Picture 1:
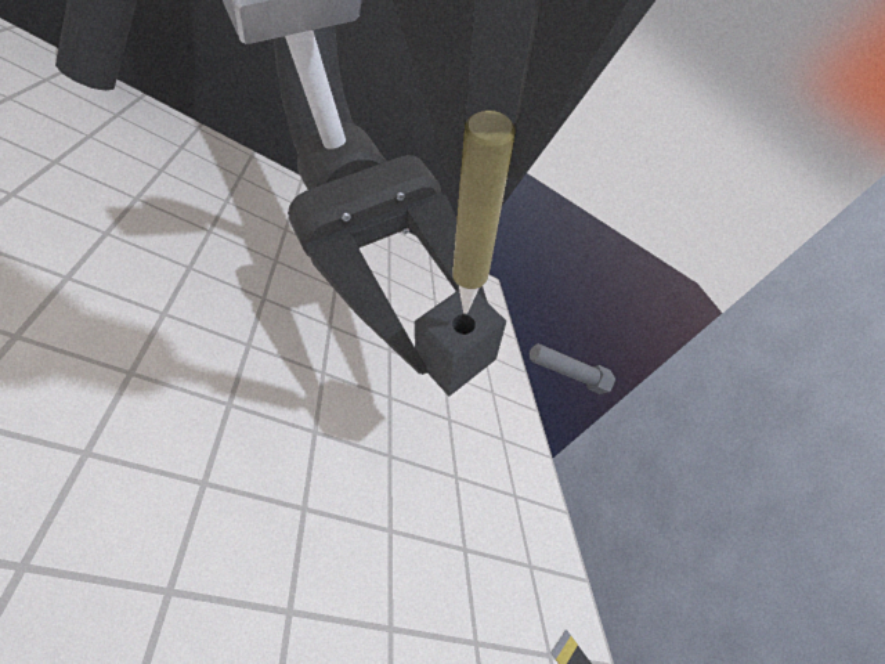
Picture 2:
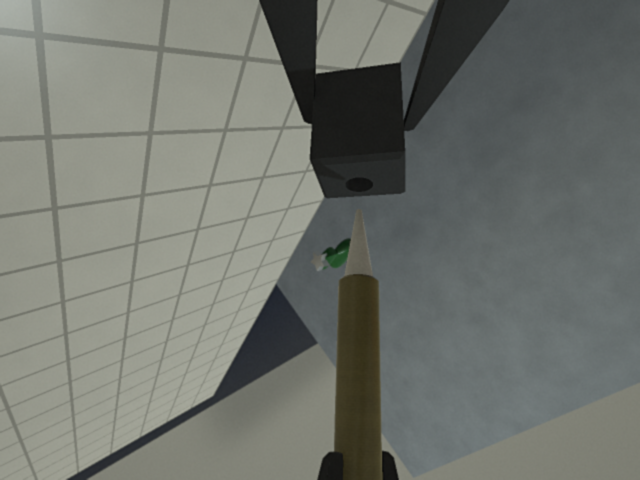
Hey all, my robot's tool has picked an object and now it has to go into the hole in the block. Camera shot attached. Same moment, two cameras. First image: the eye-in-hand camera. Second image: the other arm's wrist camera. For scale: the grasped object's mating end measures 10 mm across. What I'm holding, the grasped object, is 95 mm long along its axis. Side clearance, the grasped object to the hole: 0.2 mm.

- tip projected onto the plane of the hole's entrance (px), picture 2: [359, 184]

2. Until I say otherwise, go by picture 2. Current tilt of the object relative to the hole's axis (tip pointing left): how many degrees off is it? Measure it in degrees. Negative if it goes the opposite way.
0
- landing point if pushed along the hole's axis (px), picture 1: [463, 324]
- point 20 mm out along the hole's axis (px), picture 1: [467, 299]
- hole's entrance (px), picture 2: [359, 184]
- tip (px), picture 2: [359, 210]
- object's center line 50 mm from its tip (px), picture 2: [358, 352]
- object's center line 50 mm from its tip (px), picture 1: [475, 235]
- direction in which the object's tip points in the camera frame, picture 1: [-0.03, 0.49, 0.87]
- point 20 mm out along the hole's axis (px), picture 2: [358, 233]
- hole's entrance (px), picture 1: [463, 324]
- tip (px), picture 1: [465, 311]
